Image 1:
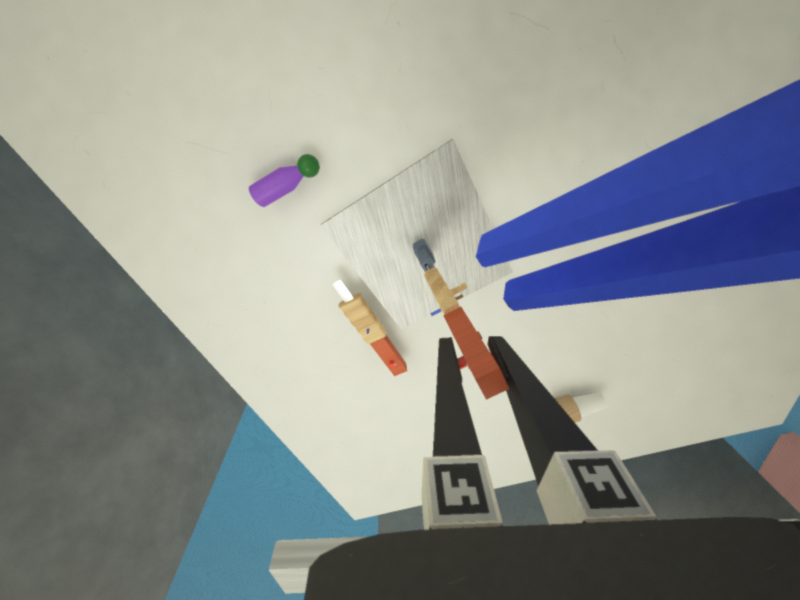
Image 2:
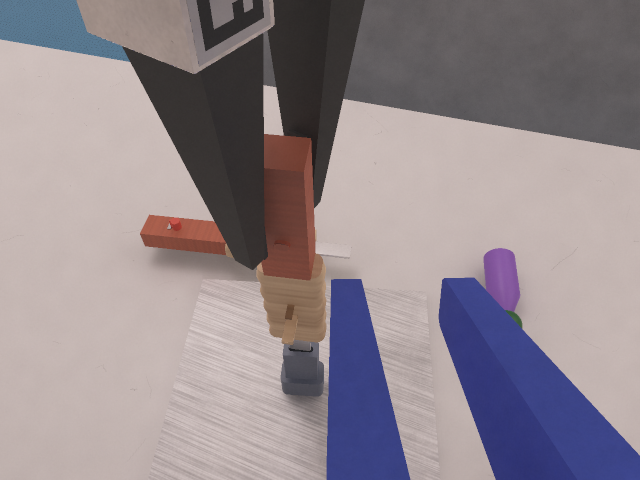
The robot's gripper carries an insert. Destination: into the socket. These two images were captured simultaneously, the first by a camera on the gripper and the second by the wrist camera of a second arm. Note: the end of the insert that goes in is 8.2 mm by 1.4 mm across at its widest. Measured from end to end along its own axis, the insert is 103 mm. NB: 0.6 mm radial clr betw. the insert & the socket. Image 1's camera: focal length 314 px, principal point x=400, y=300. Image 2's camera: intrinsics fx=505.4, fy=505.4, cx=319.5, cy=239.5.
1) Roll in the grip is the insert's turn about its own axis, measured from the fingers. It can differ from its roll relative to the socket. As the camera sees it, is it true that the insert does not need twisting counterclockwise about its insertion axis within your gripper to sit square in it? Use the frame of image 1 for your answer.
Yes
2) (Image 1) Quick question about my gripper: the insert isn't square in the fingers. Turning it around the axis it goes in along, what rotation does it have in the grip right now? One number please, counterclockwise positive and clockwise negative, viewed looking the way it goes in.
26.1°
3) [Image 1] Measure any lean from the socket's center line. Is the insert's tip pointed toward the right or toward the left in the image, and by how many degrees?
Toward the left, 5.6°
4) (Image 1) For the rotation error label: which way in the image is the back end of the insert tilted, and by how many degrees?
Right, 5.6°
